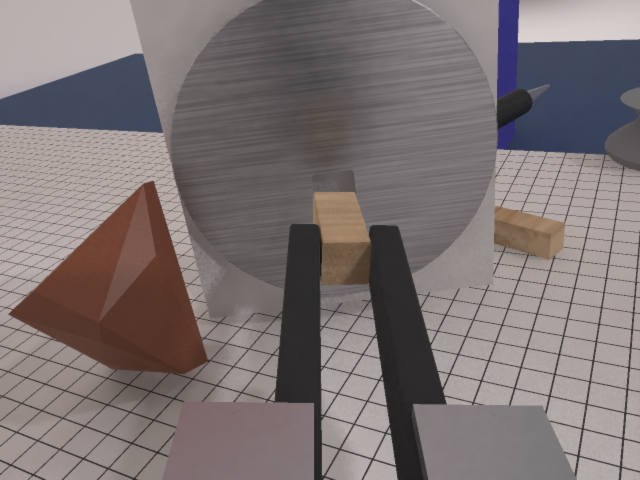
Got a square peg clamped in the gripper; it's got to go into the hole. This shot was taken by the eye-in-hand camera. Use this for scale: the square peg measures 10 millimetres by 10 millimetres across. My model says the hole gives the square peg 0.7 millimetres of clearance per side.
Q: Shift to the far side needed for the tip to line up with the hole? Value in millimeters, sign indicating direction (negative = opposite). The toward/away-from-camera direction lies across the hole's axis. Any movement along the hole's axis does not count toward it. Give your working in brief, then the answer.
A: Tip at (333, 211), hole at (334, 191)
Gap along the axis ≈ 19.8 mm
Pushed straight in, it lands at (329, 179)
Its miss has a component of 12.1 px to the near side
Scale that way ≈ 3.41 px/mm
Offset = 12.1 / 3.41 = 3.5 mm
Answer: 3.5

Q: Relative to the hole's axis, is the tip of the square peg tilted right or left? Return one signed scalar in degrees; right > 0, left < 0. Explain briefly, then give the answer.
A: Tip at (333, 211)
20 mm back along its center line: (343, 251)
If it were straight, that would be at (338, 251)
The difference has a component of 4.1 px right
At about 4.74 px/mm, that's 4.1 / 4.74 = 0.9 mm
Its tail end leans asin(0.9 / 20) = 3° that way, so its tip points left
Answer: -3

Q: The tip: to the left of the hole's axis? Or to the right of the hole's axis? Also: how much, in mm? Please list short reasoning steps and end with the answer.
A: Tip at (333, 211), hole at (334, 191)
Gap along the axis ≈ 19.8 mm
Pushed straight in, it lands at (329, 179)
Its miss has a component of 3.5 px left
Scale that way ≈ 3.69 px/mm
Offset = 3.5 / 3.69 = 0.9 mm
Answer: 0.9 mm left

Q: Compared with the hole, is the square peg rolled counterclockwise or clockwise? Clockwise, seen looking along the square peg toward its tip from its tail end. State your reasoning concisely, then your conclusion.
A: Across its tip, its midline runs from (313, 211) to (354, 210)
Matched to the hole, that would run from (313, 214) to (354, 208)
So it's rolled about 8° clockwise
Answer: clockwise
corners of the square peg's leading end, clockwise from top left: (313, 192), (355, 191), (353, 229), (312, 229)
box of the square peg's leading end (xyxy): [312, 191, 355, 229]
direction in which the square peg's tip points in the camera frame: [-0.08, -0.47, 0.88]
